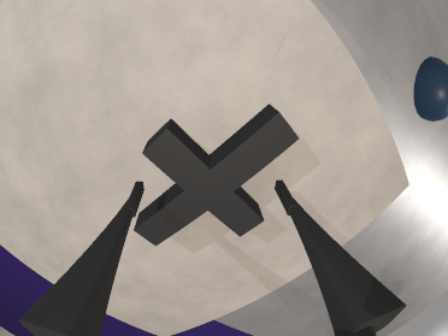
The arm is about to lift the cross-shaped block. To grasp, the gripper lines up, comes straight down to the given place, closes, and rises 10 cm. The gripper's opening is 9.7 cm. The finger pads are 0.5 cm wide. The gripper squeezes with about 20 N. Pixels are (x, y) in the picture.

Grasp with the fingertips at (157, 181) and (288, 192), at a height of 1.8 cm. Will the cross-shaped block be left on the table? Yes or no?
No
